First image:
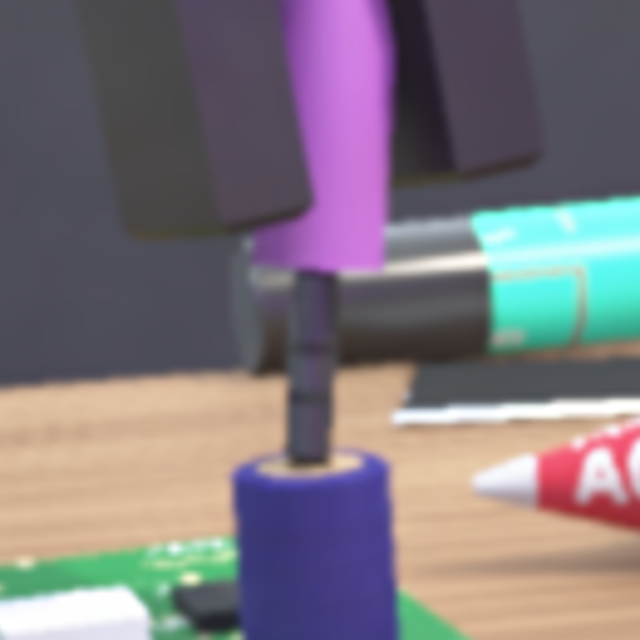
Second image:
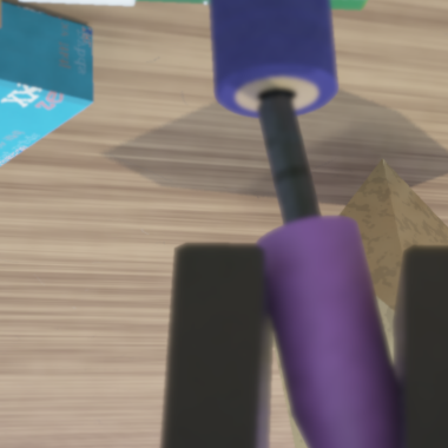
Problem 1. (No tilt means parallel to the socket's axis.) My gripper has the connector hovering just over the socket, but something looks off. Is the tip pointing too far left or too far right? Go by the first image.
Too far left.
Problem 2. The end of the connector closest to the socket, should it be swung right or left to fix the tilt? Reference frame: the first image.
It should be swung right.
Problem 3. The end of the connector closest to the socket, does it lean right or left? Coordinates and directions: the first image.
It leans left.
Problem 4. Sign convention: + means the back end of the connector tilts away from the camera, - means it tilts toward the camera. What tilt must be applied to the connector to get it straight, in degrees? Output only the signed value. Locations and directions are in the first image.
-5
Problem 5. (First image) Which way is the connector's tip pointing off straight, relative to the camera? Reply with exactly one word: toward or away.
toward
